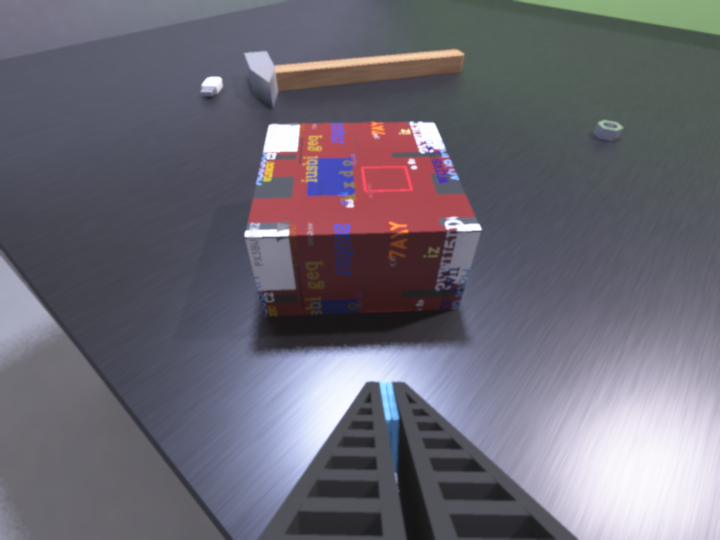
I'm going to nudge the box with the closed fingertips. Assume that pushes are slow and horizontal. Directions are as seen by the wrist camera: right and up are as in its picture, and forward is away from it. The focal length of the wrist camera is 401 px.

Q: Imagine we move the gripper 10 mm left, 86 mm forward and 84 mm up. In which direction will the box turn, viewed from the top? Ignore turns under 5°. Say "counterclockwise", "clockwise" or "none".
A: none
